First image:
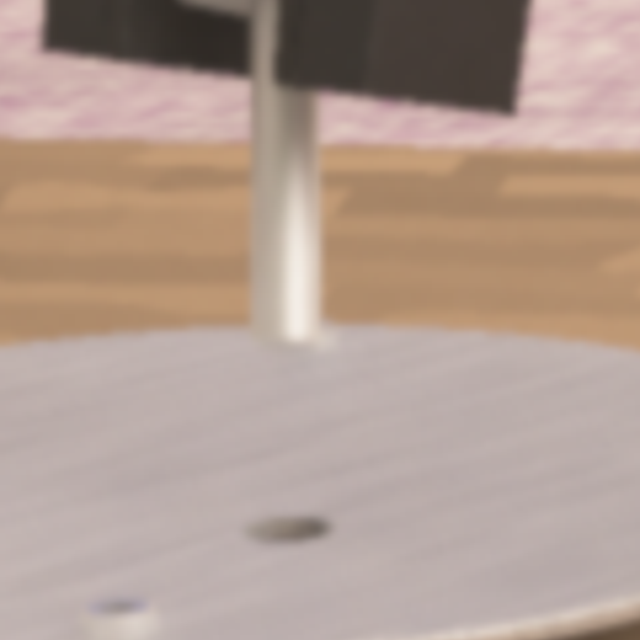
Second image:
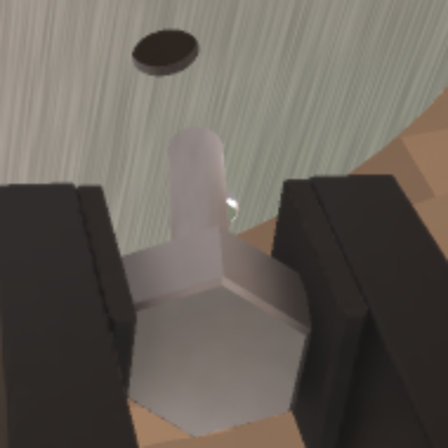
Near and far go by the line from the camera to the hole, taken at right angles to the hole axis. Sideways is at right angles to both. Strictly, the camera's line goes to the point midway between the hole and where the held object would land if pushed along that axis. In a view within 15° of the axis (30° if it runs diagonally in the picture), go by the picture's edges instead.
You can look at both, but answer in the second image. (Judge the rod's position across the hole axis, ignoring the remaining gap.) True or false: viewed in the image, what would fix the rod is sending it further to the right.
False

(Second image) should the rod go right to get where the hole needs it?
no

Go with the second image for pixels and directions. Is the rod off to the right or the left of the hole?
It's off to the right.

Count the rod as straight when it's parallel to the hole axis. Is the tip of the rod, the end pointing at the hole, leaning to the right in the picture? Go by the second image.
Yes

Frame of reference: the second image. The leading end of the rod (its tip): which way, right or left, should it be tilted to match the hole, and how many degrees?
Left, 5°

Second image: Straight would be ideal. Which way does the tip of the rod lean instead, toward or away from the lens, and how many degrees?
Away from the lens, 18°

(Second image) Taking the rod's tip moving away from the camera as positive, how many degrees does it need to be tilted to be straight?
-18°
